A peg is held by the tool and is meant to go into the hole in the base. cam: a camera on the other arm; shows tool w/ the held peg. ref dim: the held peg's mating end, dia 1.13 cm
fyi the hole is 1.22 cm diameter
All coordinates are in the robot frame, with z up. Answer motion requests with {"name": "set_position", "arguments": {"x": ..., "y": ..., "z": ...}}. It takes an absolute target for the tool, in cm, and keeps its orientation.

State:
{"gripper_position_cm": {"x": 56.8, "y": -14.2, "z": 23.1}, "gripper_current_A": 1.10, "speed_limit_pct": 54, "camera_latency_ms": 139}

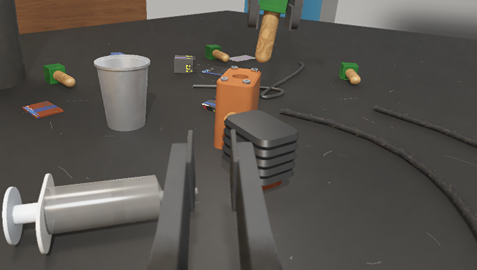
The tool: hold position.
{"name": "set_position", "arguments": {"x": 56.8, "y": -14.2, "z": 23.1}}
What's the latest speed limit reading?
54%
